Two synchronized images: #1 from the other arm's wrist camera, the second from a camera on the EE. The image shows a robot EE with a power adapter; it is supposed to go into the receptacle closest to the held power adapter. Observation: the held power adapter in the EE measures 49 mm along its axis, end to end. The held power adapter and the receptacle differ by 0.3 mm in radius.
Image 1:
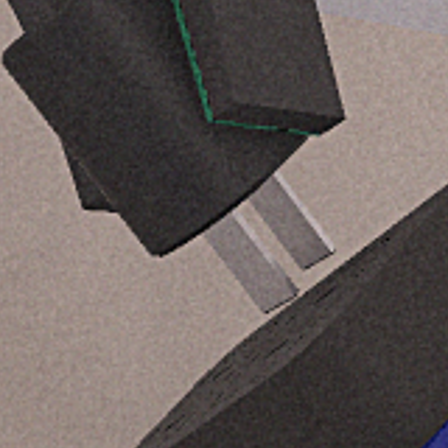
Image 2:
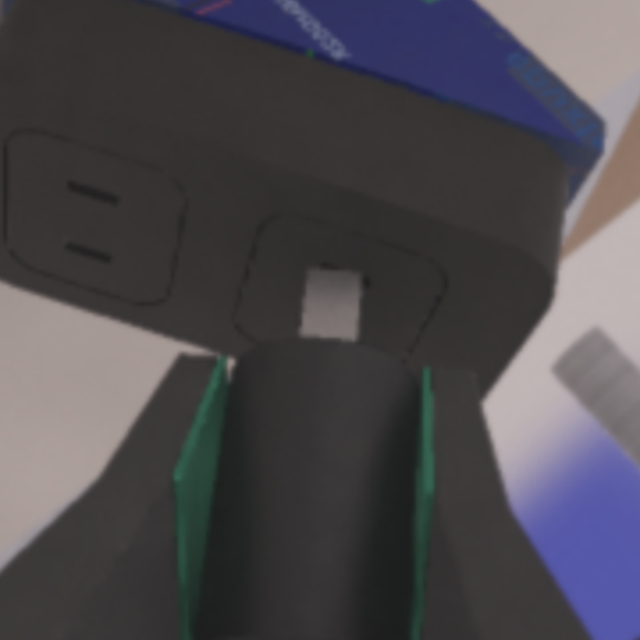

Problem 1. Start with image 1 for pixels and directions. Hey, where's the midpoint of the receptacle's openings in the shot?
[300, 322]

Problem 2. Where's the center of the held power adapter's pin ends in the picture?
[301, 282]

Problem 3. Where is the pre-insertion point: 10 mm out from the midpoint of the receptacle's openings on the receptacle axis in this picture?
[250, 269]

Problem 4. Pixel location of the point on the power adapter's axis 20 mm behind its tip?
[215, 168]

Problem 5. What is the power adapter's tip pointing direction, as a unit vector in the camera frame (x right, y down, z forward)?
[0.60, 0.78, 0.18]

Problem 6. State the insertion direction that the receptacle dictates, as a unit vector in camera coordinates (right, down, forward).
[0.68, 0.72, 0.09]

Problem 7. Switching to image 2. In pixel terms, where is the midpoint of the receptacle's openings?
[334, 303]

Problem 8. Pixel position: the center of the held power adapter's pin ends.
[335, 303]

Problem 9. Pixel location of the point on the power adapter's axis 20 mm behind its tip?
[321, 445]

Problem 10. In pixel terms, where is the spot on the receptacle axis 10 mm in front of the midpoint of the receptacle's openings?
[316, 366]

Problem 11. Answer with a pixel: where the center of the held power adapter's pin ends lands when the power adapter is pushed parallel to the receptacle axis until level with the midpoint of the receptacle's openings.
[341, 280]

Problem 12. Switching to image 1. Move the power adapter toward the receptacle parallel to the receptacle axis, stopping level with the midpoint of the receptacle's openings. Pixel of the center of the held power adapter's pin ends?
[319, 301]

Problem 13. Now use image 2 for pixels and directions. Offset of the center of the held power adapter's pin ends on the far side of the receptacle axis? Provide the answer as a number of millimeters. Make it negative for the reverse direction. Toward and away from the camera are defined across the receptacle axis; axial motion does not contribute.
-5

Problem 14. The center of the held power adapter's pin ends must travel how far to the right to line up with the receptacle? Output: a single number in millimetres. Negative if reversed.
0

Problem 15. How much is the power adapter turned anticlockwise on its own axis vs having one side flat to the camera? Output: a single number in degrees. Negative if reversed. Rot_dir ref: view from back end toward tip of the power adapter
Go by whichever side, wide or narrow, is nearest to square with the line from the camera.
+3

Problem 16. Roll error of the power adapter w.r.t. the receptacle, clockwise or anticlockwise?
anticlockwise

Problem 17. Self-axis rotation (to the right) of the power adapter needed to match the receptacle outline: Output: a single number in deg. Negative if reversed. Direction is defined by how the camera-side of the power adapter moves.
+14

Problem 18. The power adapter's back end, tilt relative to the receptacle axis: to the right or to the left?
right

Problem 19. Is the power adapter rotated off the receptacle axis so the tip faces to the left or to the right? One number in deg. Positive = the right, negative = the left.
-8

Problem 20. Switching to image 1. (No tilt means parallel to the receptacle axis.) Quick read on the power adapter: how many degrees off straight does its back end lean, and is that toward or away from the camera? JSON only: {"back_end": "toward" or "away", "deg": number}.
{"back_end": "toward", "deg": 5}

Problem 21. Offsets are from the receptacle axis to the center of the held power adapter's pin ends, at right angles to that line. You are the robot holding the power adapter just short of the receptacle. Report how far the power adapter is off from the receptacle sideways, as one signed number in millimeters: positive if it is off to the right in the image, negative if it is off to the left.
+4 mm

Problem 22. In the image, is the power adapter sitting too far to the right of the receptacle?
Yes
